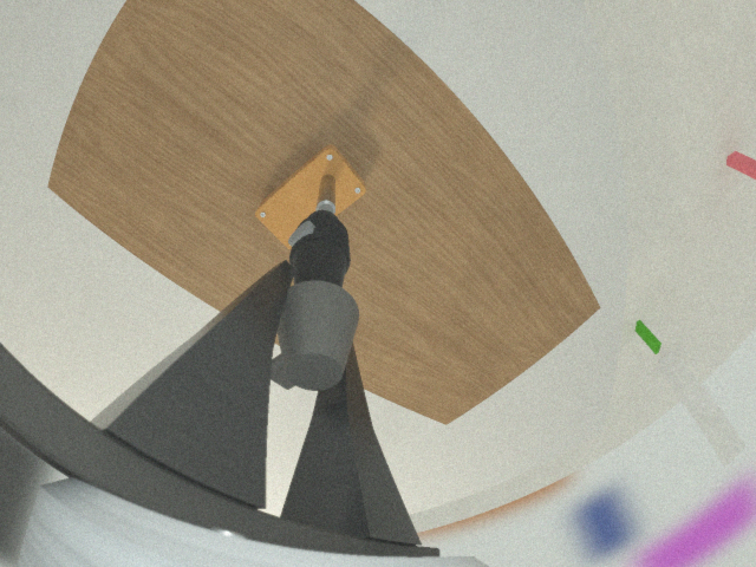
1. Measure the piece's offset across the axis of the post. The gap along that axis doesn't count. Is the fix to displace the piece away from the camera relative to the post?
Yes
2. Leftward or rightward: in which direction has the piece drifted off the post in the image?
Leftward
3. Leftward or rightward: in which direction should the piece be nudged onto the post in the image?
Rightward
